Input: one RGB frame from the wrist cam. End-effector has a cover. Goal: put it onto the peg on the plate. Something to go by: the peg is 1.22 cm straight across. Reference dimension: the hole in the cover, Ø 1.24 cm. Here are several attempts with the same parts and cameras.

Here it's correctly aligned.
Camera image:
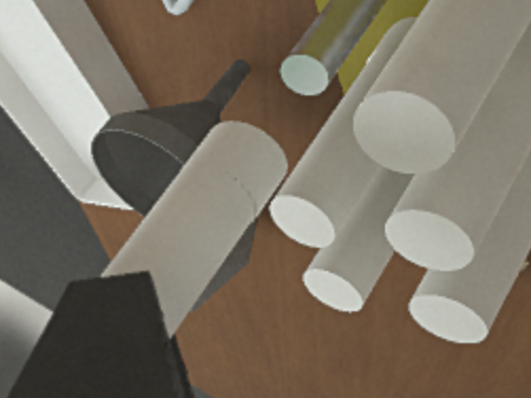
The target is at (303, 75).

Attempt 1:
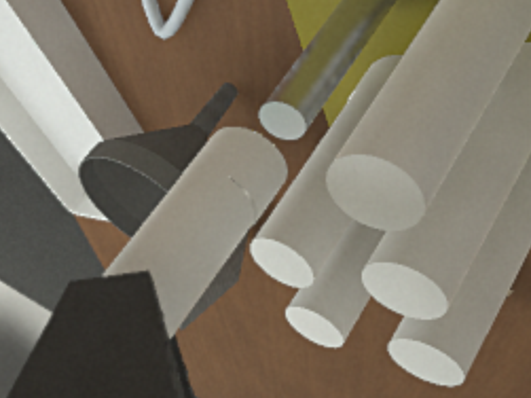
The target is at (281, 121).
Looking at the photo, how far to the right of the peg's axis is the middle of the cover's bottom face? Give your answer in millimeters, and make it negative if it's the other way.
-1
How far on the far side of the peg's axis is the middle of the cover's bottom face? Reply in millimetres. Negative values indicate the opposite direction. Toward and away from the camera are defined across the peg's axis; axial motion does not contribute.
-2

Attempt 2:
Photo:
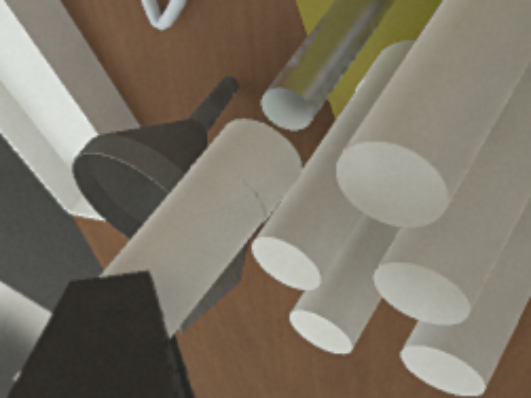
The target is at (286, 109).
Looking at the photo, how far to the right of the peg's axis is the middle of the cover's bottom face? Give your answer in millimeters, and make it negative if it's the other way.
1
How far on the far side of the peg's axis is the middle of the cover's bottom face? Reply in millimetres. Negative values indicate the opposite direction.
2

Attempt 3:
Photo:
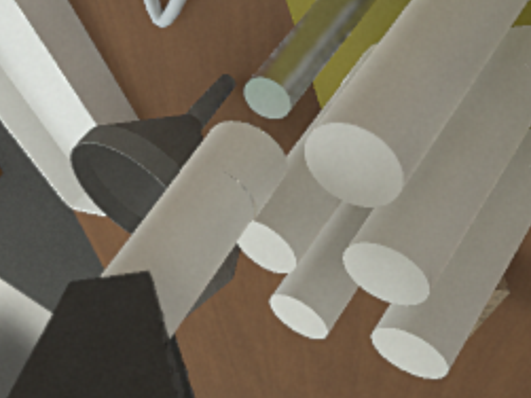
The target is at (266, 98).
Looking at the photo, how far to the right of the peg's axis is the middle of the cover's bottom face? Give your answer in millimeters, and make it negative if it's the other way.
4
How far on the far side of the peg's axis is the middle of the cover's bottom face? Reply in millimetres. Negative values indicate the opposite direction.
1

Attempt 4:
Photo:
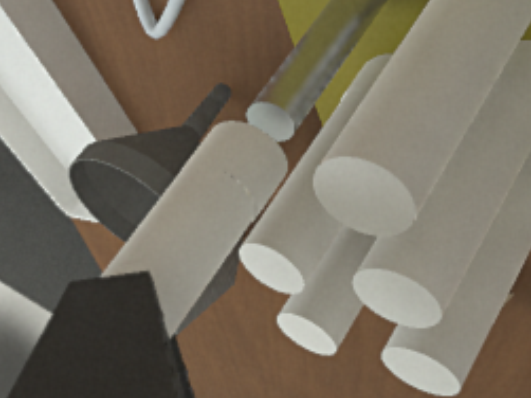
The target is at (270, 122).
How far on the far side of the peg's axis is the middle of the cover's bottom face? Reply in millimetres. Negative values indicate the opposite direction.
0

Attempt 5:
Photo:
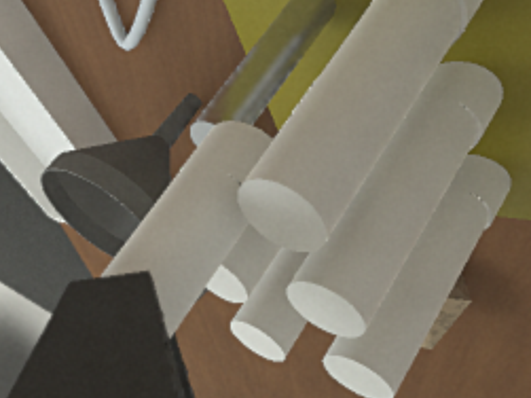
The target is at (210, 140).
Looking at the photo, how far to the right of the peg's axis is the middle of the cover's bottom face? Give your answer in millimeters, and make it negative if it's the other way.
9
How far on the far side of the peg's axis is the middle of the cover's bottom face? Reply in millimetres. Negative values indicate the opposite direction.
-7

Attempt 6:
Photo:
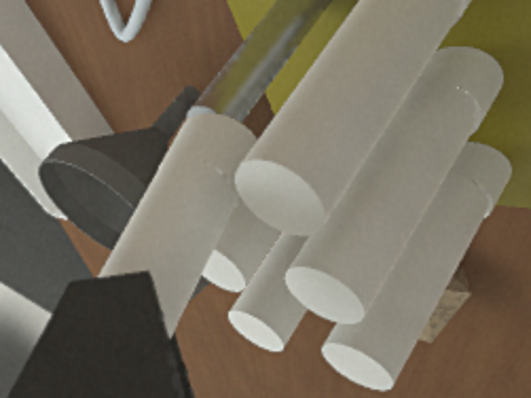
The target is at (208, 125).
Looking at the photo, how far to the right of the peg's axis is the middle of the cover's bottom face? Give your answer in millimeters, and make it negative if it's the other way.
5
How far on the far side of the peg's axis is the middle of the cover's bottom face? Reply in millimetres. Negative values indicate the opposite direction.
-3

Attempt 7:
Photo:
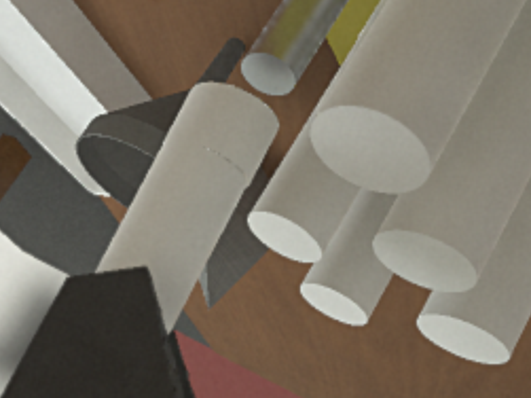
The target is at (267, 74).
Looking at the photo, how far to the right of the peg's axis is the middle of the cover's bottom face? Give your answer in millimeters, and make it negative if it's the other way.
-2
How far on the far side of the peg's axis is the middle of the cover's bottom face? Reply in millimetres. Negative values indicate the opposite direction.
1
